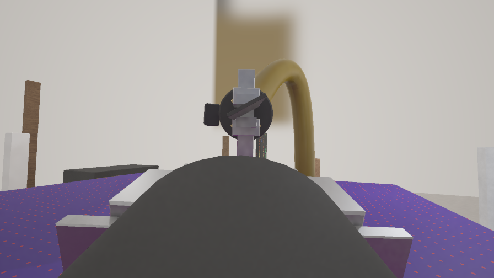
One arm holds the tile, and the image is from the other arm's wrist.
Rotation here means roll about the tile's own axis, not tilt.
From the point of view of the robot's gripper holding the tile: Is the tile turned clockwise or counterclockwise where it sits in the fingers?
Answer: Clockwise
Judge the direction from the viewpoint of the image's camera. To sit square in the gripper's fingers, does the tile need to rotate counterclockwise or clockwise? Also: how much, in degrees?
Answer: Clockwise, 29°
